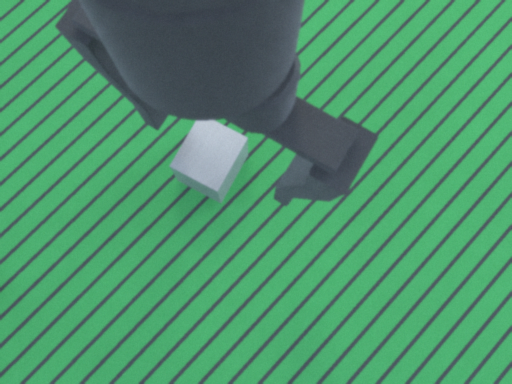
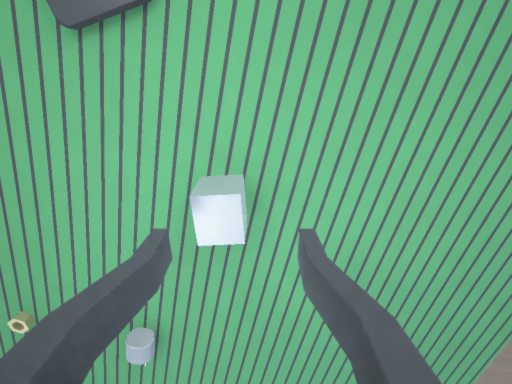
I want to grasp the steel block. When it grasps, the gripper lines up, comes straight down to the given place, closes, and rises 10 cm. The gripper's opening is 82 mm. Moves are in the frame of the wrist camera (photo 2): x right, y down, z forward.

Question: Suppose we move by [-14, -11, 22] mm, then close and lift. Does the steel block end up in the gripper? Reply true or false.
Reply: false

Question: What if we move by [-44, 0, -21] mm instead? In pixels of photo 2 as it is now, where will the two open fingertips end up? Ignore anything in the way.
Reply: [81, 251] and [225, 251]

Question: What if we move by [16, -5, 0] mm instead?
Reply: [195, 236] and [323, 236]

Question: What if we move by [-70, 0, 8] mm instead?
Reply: [69, 242] and [190, 242]

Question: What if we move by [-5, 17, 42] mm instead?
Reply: [179, 255] and [283, 255]

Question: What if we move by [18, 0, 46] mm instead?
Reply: [210, 233] and [312, 233]

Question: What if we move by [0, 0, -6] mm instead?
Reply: [167, 246] and [299, 246]

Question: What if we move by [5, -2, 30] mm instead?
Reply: [189, 233] and [298, 233]

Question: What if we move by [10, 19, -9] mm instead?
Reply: [182, 278] and [317, 278]
